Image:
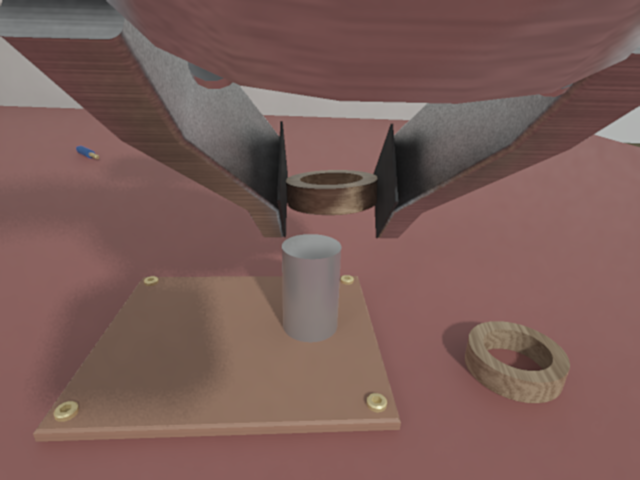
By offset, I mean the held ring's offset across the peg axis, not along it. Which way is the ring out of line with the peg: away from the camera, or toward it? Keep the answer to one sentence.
It is out of line away from the camera.

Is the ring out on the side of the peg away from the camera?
Yes

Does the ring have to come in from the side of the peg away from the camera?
Yes

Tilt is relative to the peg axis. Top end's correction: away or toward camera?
toward

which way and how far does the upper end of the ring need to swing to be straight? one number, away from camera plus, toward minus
-4°

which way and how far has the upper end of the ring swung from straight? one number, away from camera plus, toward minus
+4°

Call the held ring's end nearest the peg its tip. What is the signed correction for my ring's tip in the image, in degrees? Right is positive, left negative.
-3°

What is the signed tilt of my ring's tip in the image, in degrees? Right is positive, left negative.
3°

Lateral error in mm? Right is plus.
6.2 mm
